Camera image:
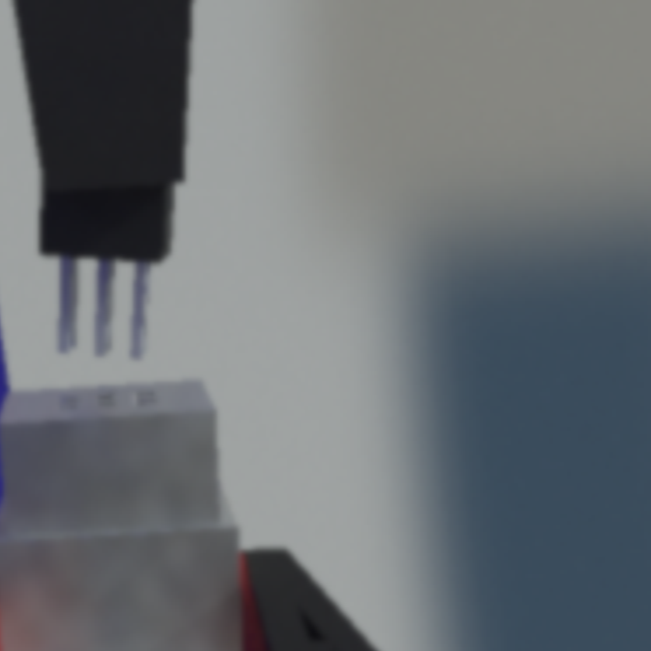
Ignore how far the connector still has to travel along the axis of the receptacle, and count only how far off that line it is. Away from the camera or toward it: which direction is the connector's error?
Away from the camera.

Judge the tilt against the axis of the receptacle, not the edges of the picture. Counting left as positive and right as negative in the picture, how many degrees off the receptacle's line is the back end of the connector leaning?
-6°

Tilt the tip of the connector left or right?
Right

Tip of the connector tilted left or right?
Left
